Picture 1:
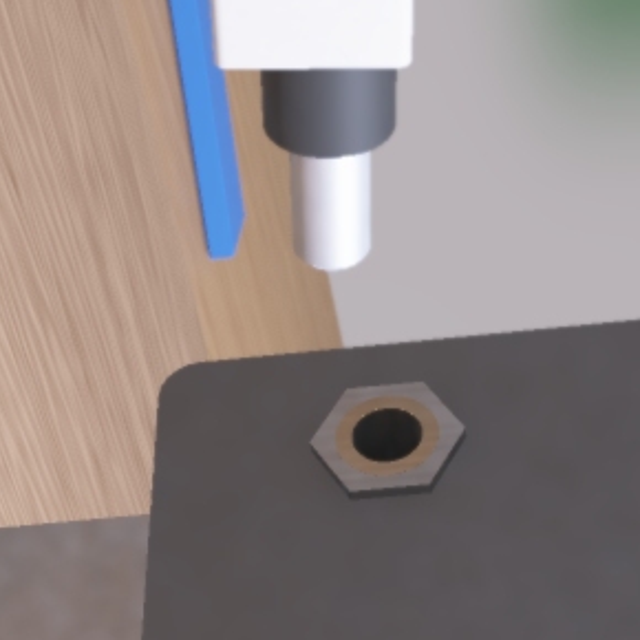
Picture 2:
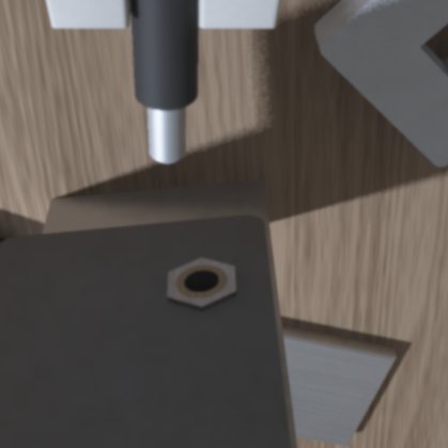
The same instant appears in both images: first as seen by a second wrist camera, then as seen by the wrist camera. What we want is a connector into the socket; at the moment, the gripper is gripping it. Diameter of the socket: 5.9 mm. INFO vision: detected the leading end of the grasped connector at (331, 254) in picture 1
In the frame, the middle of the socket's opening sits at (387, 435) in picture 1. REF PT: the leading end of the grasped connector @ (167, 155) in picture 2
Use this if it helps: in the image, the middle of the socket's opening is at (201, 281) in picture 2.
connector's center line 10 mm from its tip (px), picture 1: (329, 134)
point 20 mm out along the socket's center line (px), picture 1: (359, 258)
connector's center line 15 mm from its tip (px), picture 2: (166, 68)
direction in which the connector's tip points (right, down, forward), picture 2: [0.00, 0.75, 0.67]
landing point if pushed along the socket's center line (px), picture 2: (186, 276)
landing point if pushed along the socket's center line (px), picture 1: (367, 460)
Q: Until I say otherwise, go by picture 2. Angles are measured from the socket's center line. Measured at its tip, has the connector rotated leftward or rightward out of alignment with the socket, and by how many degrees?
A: Leftward, 6°
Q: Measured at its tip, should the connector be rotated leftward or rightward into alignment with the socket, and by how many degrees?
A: Rightward, 6°
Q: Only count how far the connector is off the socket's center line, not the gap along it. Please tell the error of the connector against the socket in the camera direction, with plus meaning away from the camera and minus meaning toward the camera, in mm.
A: +1.9 mm
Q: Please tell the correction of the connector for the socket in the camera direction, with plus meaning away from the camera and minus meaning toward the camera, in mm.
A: -1.9 mm
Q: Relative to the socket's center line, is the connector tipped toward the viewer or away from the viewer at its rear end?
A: toward
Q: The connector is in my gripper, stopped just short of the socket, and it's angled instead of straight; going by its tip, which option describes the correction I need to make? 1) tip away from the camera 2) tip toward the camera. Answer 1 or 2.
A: 2
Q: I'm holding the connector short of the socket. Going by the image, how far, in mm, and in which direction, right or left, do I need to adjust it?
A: 2.4 mm, right
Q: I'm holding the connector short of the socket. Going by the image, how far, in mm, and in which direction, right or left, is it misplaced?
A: 2.4 mm, left
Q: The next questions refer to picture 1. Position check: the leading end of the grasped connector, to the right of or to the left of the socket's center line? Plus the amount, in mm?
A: 1.9 mm left
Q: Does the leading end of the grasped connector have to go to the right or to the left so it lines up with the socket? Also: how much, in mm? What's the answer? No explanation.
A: 1.9 mm right
